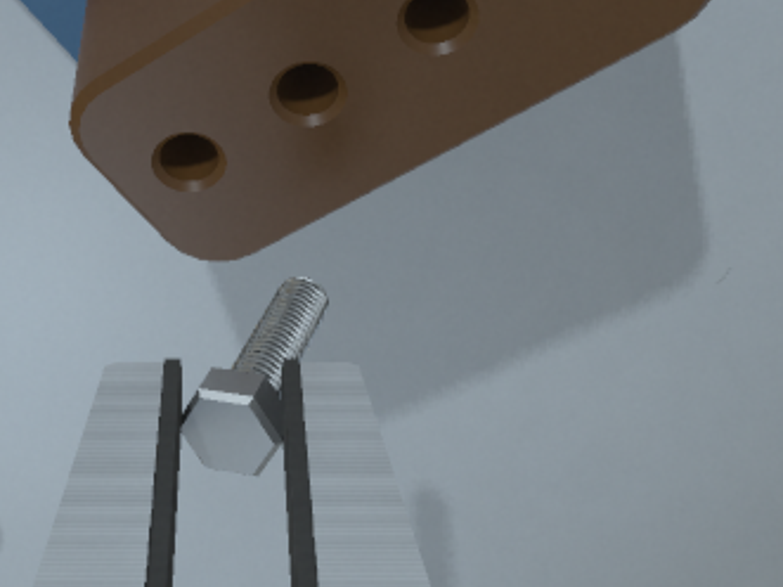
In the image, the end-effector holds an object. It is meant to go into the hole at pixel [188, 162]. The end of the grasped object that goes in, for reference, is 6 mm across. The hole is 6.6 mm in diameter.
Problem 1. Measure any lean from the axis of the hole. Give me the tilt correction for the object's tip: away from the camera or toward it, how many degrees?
Toward the camera, 11°
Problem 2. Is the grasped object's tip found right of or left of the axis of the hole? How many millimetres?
Right, 12.4 mm
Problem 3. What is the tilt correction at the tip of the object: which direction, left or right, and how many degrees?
Left, 19°
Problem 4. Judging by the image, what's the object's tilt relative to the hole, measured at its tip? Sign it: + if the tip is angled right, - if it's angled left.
19°
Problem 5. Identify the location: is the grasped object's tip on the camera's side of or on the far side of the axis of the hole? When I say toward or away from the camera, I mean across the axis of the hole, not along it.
Far side
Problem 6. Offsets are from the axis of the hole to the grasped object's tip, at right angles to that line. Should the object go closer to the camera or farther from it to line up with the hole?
Closer
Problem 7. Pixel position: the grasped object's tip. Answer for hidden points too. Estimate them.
(303, 298)
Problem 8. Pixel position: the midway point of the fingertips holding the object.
(231, 383)
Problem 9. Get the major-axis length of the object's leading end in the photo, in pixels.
53 px
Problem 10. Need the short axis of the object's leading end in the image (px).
43 px
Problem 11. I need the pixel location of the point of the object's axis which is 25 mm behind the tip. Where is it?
(229, 432)
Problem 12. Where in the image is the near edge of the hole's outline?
(187, 138)
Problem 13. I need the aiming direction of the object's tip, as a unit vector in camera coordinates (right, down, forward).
[0.33, -0.50, 0.80]
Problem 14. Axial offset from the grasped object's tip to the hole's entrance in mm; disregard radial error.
10.7 mm
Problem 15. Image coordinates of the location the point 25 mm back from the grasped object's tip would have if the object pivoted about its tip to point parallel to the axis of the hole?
(314, 477)
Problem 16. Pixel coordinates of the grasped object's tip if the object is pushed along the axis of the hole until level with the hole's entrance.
(300, 234)
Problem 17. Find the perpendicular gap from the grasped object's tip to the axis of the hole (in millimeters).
16.4 mm
